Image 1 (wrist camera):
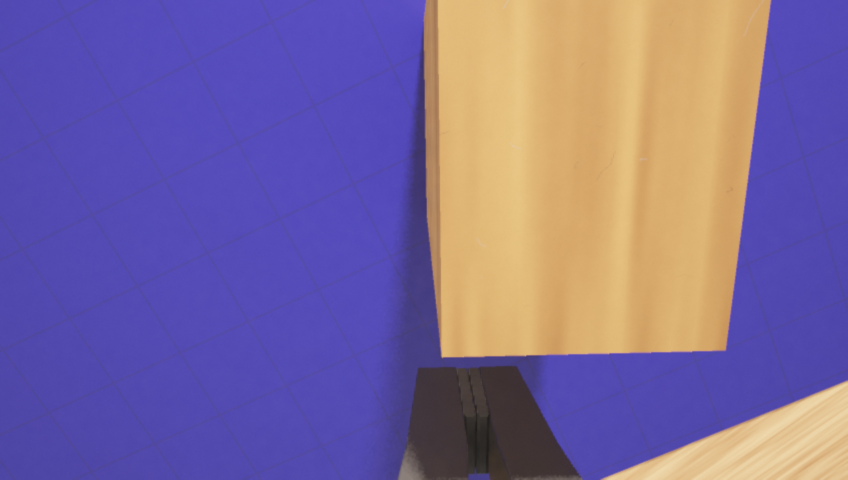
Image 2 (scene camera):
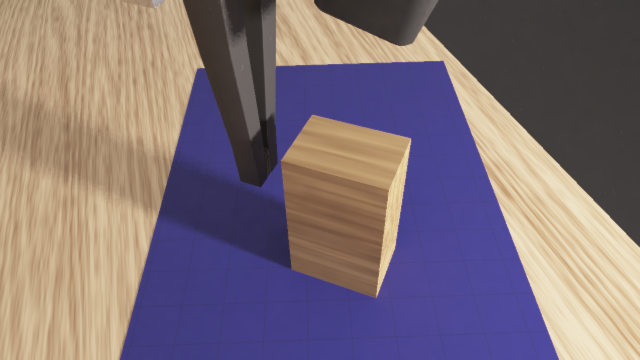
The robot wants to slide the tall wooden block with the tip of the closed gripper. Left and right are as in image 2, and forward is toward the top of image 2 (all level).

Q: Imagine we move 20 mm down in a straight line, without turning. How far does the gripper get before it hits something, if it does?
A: All the way
